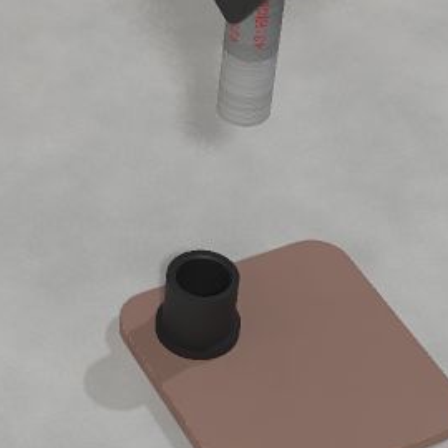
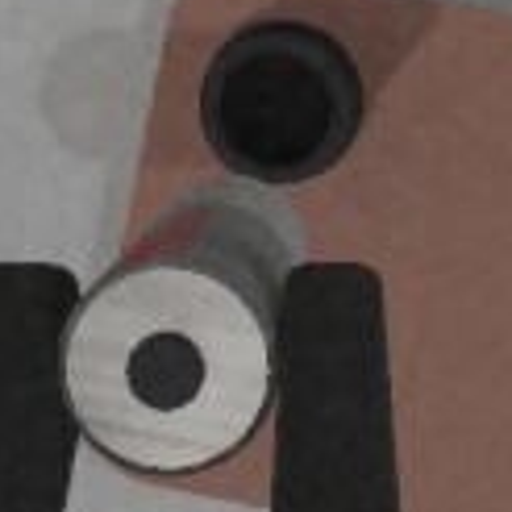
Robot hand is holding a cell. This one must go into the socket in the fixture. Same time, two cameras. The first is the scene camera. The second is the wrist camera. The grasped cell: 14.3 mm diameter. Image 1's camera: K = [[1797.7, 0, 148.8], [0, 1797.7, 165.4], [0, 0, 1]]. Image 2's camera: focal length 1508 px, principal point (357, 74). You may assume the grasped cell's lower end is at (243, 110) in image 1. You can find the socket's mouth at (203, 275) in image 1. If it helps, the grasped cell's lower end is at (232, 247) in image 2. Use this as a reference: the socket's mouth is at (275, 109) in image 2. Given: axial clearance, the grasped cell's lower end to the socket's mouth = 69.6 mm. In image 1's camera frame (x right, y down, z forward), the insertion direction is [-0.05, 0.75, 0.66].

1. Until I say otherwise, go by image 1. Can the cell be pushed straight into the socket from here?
No. Move the cell 6.1 mm left and 6.7 mm away from the camera. Then push it straight in.
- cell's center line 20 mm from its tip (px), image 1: (250, 50)
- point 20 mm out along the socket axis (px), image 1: (208, 226)
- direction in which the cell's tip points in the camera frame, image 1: [-0.05, 0.75, 0.66]
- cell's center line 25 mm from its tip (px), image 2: (206, 295)
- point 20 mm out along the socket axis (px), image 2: (266, 119)
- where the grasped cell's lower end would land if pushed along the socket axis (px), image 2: (272, 172)
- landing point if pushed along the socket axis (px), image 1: (222, 294)
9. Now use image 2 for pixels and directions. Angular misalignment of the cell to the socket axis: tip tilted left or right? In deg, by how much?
0 degrees
